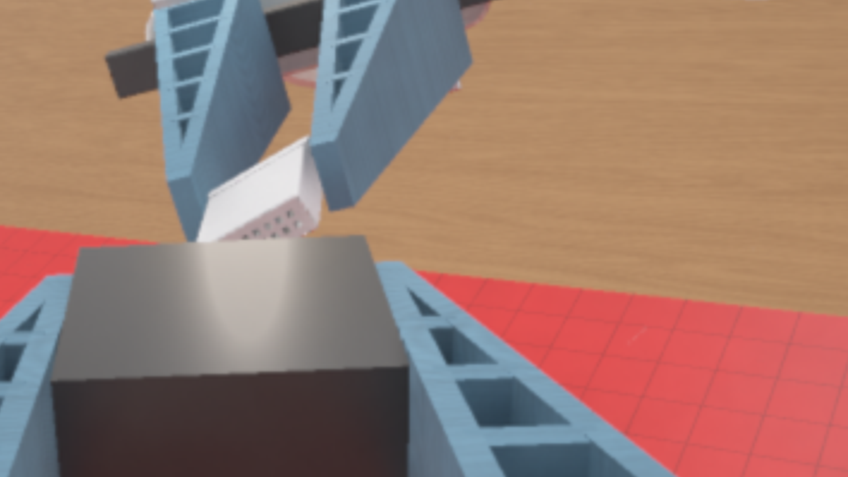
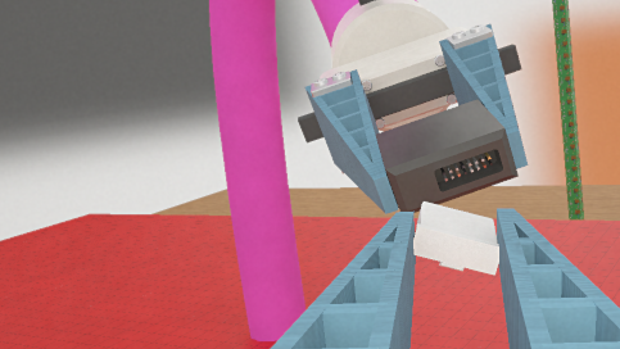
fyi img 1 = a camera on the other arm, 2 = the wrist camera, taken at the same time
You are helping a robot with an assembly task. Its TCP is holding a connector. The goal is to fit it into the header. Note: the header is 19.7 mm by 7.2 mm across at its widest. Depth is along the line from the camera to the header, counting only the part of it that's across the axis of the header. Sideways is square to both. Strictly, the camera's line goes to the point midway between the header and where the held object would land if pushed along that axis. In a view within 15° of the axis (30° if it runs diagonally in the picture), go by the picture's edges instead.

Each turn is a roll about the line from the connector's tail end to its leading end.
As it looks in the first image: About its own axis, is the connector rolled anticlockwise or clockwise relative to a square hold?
Anticlockwise

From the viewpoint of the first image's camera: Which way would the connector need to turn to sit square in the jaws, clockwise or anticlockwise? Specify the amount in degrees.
Clockwise, 17°

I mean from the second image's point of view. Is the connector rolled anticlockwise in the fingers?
No
